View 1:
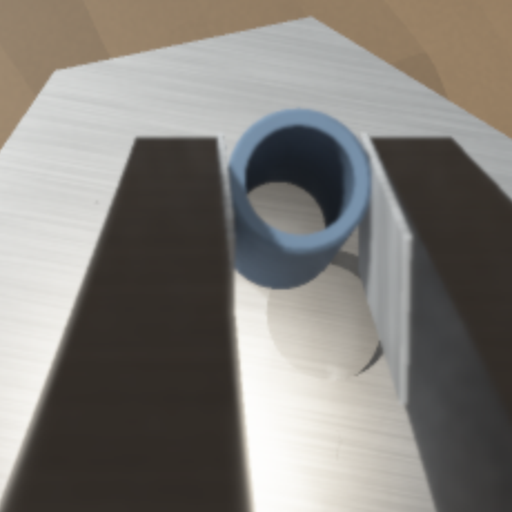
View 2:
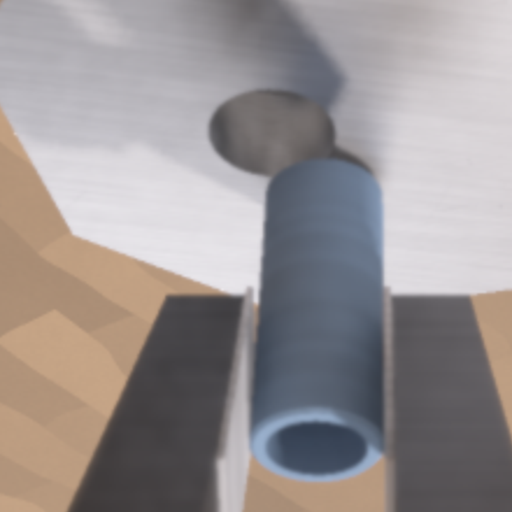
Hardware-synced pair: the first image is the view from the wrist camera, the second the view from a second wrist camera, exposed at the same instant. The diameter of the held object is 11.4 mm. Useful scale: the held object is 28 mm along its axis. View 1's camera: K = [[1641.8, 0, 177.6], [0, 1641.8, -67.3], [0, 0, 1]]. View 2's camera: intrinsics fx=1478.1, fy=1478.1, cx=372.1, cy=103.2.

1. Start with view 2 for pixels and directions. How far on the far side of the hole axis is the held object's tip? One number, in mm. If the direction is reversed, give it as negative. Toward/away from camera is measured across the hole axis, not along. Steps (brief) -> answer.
Tip at (324, 198), hole at (272, 134)
Gap along the axis ≈ 1.2 mm
Pushed straight in, it lands at (324, 189)
Its miss has a component of 52.7 px away from the camera
Scale that way ≈ 7.03 px/mm
Offset = 52.7 / 7.03 = 7.5 mm
=> 7.5

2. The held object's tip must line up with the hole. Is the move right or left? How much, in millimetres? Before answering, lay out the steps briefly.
Tip at (324, 198), hole at (272, 134)
Gap along the axis ≈ 1.2 mm
Pushed straight in, it lands at (324, 189)
Its miss has a component of 55.0 px right
Scale that way ≈ 10.5 px/mm
Offset = 55.0 / 10.5 = 5.2 mm
=> Left, 5.2 mm

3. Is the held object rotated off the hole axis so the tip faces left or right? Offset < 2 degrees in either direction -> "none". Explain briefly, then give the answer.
Tip at (324, 198)
20 mm back along its center line: (319, 372)
If it were straight, that would be at (319, 372)
The difference has a component of 0.0 px left
At about 11.47 px/mm, that's 0.0 / 11.47 = 0.0 mm
Its tail end leans asin(0.0 / 20) = 0° that way
=> none
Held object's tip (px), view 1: (279, 227)
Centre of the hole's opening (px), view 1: (330, 314)
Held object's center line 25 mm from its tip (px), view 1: (297, 184)
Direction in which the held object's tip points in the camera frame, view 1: [0.00, 0.31, 0.95]
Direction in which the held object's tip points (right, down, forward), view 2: [0.00, -0.71, 0.70]
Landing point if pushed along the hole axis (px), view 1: (278, 229)
